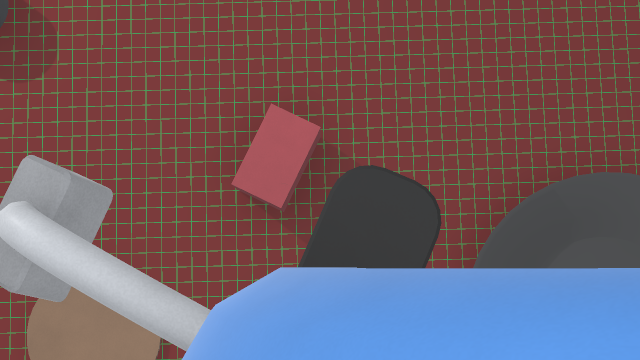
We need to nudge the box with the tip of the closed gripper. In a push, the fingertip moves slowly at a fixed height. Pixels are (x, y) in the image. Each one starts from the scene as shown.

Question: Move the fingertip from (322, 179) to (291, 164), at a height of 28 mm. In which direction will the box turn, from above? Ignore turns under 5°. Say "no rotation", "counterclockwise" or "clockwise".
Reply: no rotation

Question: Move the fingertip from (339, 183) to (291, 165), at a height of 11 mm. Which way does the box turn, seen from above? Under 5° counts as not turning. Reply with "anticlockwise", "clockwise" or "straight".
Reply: straight

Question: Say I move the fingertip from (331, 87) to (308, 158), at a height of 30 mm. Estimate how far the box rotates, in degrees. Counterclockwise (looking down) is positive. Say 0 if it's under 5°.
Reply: -36

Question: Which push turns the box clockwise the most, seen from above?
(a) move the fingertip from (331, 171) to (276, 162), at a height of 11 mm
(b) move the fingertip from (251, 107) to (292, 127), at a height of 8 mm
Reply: (b)

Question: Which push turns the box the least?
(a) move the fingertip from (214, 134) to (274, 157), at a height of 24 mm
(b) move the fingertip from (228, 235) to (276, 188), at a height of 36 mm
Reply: (a)
